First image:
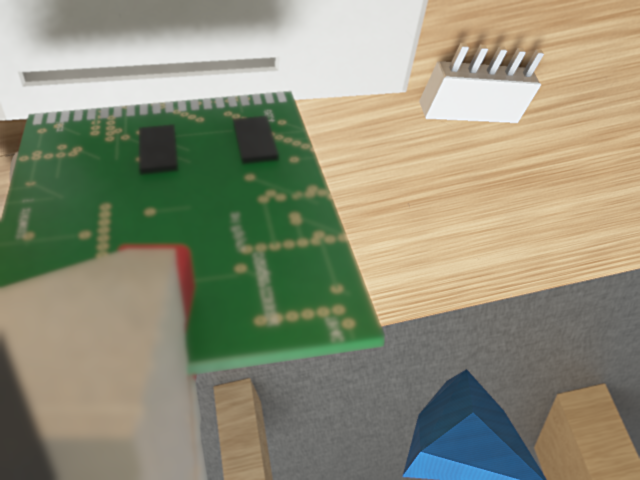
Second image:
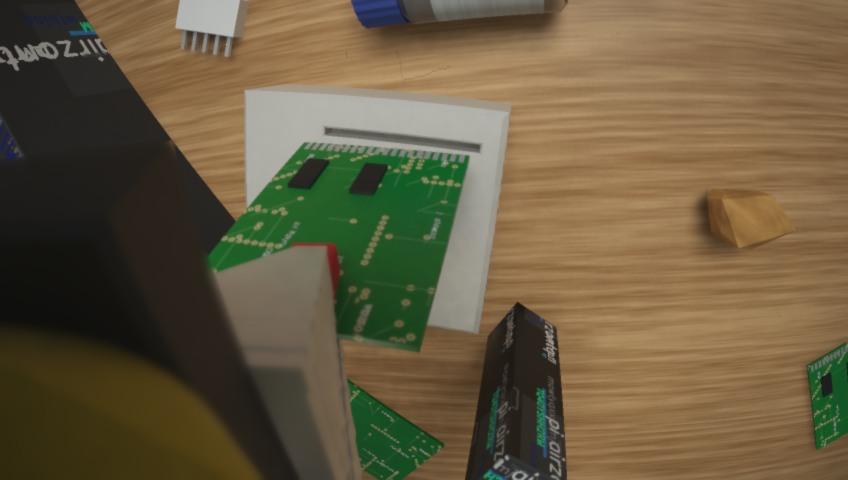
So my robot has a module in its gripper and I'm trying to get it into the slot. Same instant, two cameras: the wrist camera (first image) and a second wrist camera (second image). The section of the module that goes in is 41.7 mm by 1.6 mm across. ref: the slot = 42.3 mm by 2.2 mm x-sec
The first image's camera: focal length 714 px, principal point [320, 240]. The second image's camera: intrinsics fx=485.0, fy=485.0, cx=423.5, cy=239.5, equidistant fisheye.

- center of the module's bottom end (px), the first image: [164, 105]
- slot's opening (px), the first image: [153, 71]
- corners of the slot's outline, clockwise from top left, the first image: [21, 73], [276, 58], [275, 68], [25, 84]
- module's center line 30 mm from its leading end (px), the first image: [170, 210]
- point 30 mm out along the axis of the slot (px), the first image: [165, 206]
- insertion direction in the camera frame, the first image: [-0.19, -0.80, 0.57]
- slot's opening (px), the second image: [399, 139]
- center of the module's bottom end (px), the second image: [383, 150]
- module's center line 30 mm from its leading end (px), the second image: [342, 220]
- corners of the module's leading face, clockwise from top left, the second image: [305, 141], [469, 154], [468, 160], [306, 147]
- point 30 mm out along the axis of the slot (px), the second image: [363, 162]
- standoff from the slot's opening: 10 mm
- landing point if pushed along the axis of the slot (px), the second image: [394, 143]
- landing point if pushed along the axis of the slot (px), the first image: [160, 65]

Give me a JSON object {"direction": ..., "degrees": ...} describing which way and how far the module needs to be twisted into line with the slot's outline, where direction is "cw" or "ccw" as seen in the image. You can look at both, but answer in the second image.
{"direction": "cw", "degrees": 1.7}

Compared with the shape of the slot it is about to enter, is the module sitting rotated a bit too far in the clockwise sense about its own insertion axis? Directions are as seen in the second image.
No

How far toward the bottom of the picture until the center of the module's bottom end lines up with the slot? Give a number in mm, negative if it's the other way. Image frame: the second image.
-1

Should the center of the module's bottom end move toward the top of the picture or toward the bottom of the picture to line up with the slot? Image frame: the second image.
up

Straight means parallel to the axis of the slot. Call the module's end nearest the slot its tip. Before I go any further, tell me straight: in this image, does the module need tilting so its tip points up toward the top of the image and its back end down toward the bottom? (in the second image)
No

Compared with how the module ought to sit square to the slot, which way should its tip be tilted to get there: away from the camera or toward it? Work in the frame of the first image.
Toward it

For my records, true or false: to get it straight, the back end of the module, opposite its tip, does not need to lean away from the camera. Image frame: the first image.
False

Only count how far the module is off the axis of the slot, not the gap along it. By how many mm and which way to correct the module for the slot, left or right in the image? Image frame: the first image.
1 mm left

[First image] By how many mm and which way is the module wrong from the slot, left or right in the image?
1 mm right
